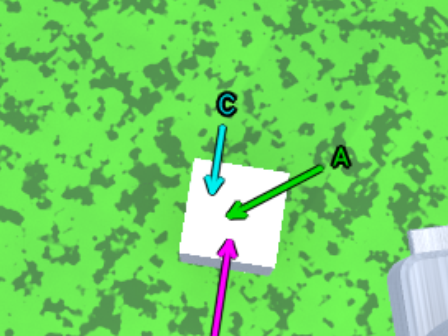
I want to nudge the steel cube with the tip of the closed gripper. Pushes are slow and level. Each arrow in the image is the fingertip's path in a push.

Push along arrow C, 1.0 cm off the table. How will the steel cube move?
It slides, and turns counterclockwise by about 20° (seen from above).
